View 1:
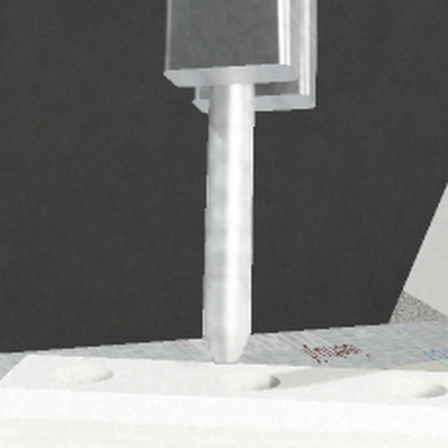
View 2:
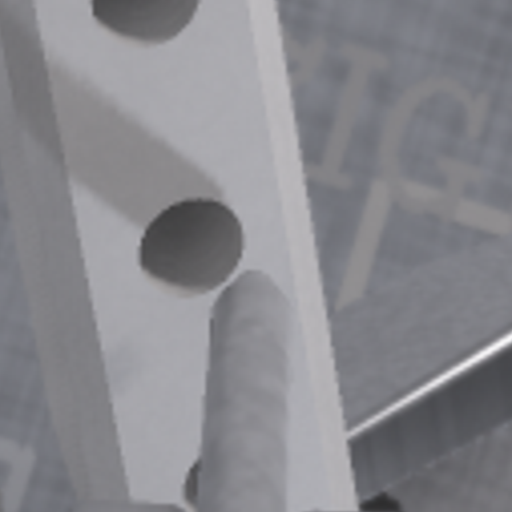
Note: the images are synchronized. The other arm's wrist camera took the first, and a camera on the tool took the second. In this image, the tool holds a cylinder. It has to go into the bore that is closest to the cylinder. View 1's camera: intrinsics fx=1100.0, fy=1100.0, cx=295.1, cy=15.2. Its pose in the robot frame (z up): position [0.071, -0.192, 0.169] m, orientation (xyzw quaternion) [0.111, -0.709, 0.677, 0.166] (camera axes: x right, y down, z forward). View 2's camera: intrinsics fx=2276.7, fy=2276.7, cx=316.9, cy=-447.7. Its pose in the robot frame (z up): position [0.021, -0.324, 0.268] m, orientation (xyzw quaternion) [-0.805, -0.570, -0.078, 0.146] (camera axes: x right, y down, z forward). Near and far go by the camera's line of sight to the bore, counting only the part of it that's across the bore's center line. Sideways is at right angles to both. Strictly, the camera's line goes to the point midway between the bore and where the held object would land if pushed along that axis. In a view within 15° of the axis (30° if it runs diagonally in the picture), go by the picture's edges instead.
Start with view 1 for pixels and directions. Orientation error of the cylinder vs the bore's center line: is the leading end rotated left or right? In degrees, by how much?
1 deg right
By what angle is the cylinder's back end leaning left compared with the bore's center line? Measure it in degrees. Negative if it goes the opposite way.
1
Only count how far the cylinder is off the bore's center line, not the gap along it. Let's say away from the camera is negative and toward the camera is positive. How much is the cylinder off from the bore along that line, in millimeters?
+2.8 mm
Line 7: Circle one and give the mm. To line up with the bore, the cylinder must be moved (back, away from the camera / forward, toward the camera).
Back, away from the camera, 2.8 mm
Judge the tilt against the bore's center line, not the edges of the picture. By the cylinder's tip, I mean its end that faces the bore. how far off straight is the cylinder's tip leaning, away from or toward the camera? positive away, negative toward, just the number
-18°
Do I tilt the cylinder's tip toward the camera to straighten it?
No.
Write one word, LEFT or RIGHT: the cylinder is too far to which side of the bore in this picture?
LEFT
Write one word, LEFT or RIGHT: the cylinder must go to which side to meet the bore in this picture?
RIGHT
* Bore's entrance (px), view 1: (248, 381)
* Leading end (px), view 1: (225, 363)
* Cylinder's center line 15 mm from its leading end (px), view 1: (229, 210)
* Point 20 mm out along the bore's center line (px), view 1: (256, 180)
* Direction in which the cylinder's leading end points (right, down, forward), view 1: [0.00, 0.94, -0.35]
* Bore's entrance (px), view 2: (191, 248)
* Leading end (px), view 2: (253, 286)
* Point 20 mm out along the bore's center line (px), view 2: (284, 441)
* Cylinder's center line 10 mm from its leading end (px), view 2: (247, 396)
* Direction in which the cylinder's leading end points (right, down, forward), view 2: [0.01, -0.31, 0.95]
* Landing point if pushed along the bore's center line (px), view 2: (243, 265)
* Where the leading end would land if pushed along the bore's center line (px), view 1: (224, 388)
